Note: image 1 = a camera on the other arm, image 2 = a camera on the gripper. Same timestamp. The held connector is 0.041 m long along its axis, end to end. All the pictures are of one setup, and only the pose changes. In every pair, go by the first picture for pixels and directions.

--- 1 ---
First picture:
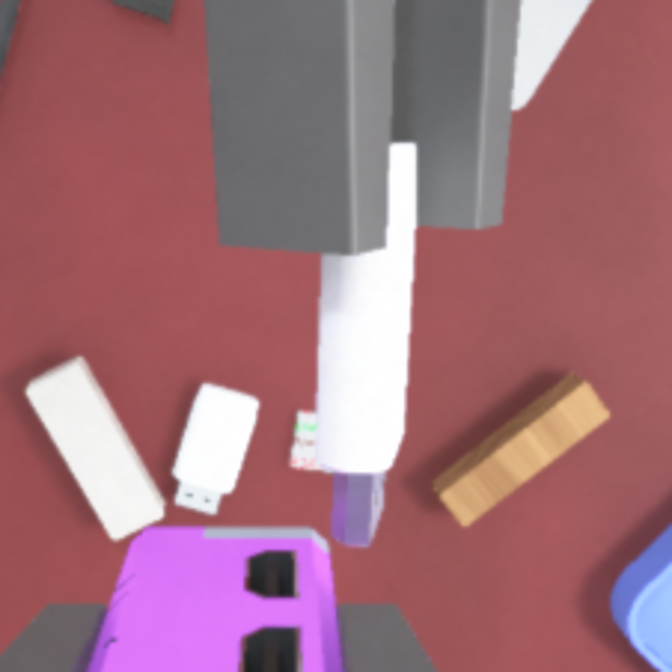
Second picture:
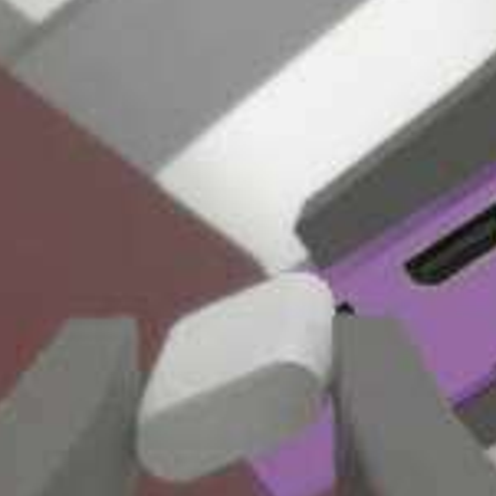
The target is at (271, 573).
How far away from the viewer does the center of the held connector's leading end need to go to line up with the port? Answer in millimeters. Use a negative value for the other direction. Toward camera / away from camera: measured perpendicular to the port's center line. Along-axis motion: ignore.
-2.1

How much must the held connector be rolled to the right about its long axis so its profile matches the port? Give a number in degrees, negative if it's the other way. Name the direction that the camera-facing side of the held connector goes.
10.7
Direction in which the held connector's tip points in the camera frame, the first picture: [-0.02, 0.94, 0.34]

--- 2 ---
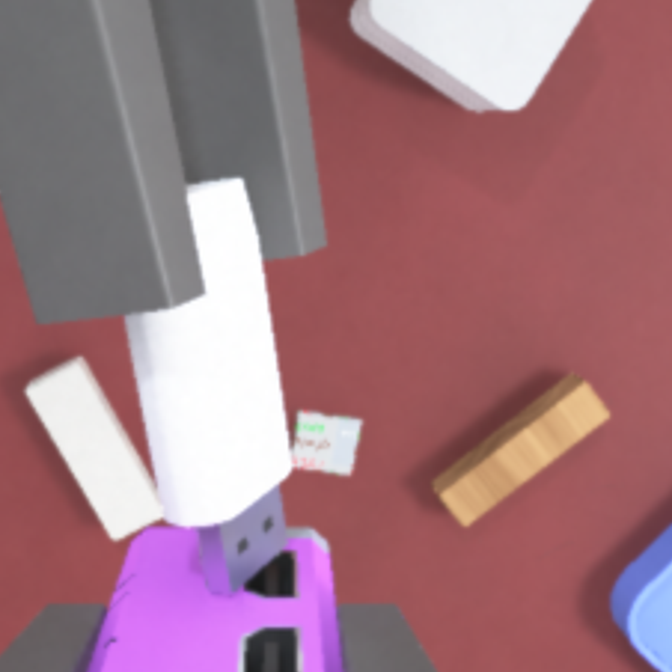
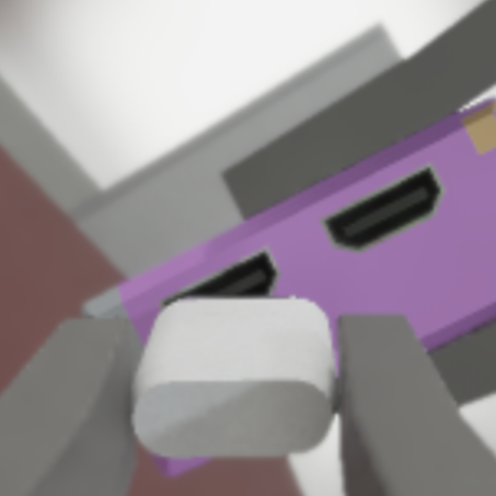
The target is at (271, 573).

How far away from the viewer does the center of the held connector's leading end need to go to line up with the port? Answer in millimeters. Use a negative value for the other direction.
1.3

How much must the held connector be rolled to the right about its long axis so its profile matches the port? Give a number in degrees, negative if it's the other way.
26.5
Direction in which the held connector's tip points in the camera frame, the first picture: [0.15, 0.92, 0.36]

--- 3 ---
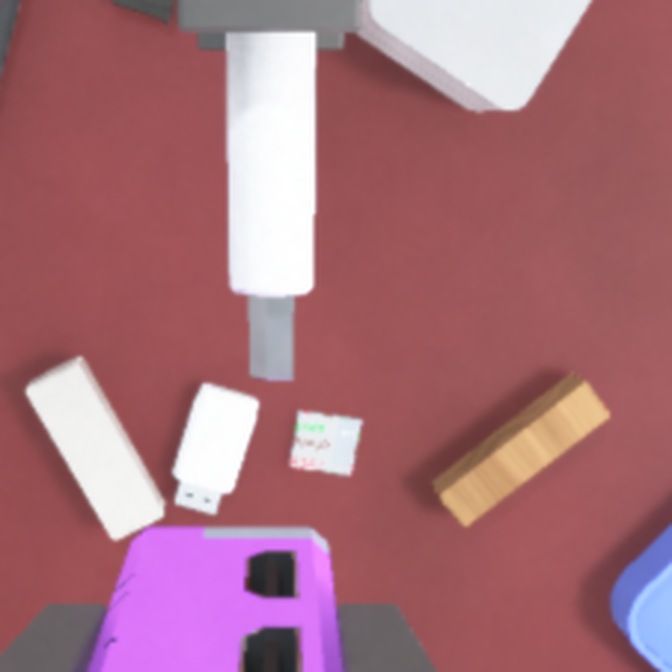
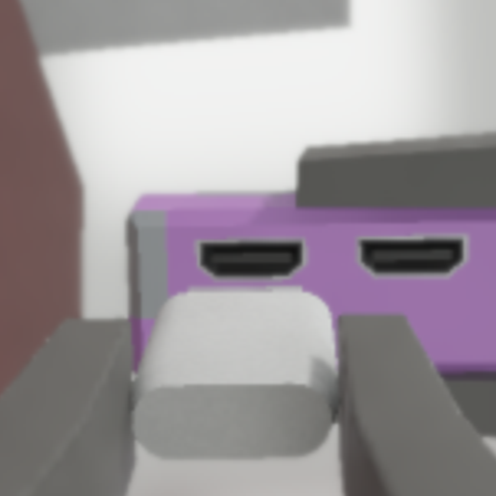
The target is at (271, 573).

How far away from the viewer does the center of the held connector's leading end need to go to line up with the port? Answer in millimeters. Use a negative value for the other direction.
0.0

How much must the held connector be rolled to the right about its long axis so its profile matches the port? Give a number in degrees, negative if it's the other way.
0.0
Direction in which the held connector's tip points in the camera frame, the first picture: [0.00, 0.94, 0.34]

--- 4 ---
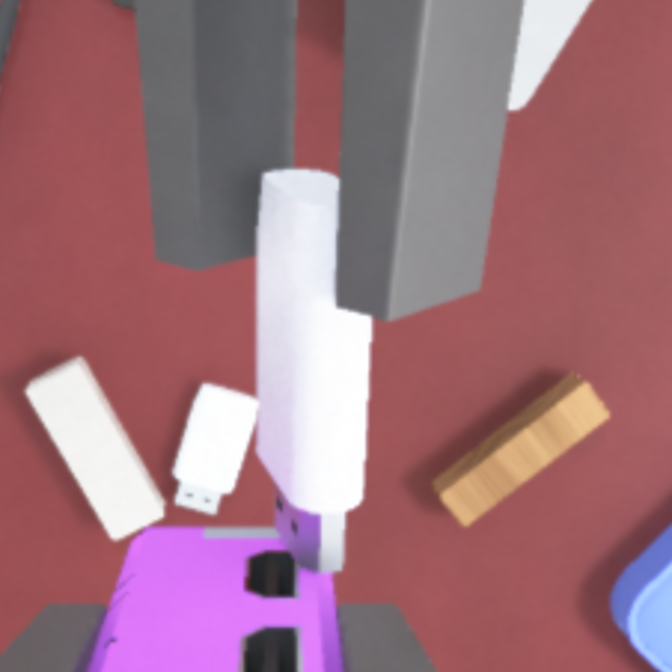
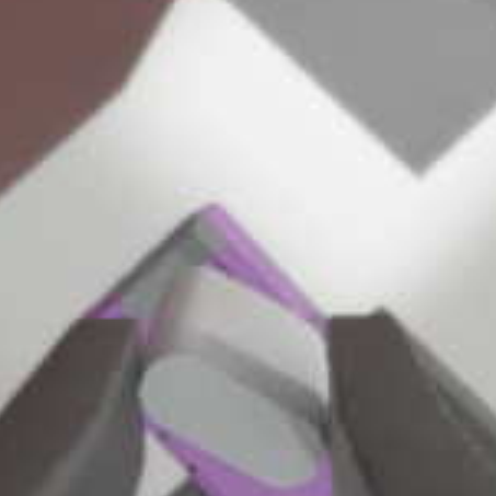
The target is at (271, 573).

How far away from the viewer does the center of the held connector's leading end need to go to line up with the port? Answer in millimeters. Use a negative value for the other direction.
-4.9

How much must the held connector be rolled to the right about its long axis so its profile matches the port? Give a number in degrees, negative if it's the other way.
-16.0
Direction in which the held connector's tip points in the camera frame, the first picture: [-0.01, 0.88, 0.47]

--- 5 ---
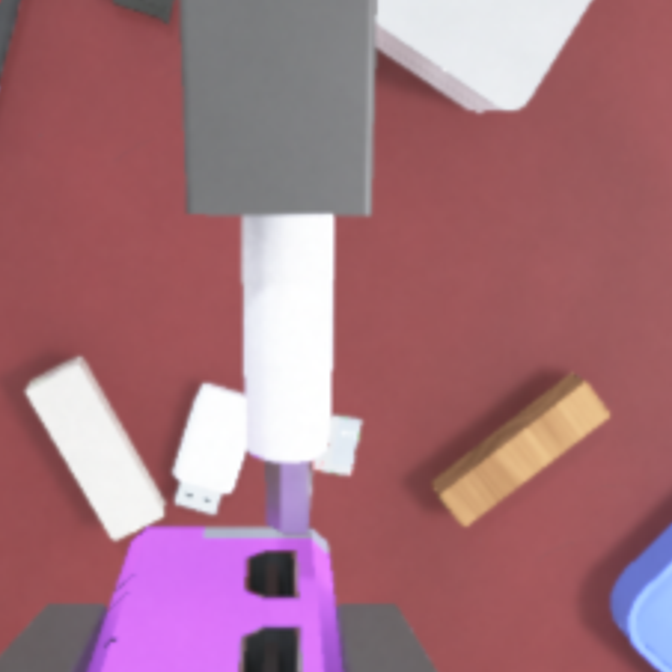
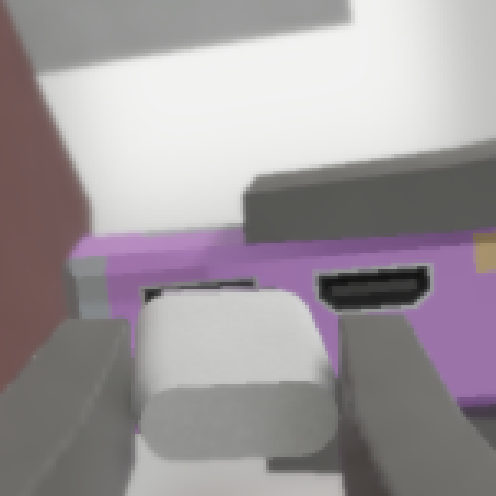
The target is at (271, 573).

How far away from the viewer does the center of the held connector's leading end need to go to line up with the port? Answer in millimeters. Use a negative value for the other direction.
3.2

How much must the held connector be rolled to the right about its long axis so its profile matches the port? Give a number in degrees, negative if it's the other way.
3.8
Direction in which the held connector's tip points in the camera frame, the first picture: [0.00, 0.90, 0.43]
